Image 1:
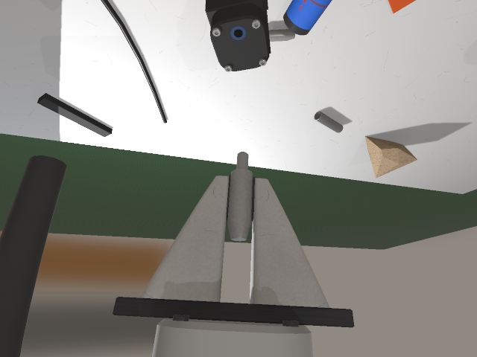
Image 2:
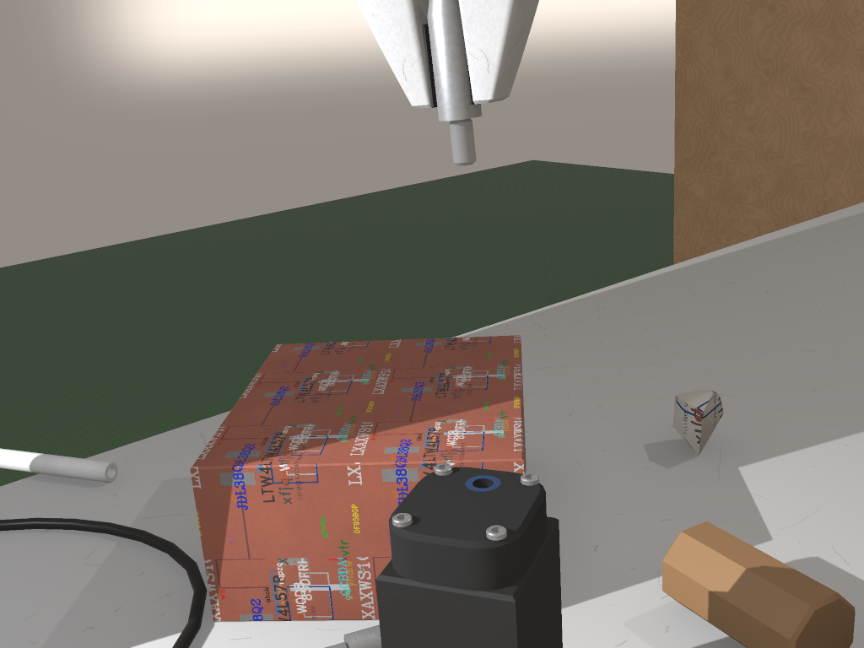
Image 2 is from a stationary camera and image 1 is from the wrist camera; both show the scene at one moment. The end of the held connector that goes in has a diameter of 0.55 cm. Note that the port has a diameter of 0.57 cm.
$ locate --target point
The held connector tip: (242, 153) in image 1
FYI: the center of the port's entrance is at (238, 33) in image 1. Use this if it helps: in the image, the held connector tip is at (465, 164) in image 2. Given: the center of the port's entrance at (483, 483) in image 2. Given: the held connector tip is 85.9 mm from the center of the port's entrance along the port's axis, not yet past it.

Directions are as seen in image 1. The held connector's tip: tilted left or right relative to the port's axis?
Right
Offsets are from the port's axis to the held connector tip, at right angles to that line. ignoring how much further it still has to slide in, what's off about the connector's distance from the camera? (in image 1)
it's too far
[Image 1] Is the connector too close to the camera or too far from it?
Too far
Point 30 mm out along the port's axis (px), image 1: (239, 68)
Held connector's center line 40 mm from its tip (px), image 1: (238, 234)
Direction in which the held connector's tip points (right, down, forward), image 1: [0.05, -0.89, 0.45]
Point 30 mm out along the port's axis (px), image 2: (477, 378)
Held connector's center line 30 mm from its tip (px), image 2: (451, 35)
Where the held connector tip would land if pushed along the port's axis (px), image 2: (483, 487)
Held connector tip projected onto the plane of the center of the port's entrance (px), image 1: (240, 36)
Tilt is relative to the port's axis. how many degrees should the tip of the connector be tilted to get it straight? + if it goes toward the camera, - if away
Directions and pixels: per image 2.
-2.3°
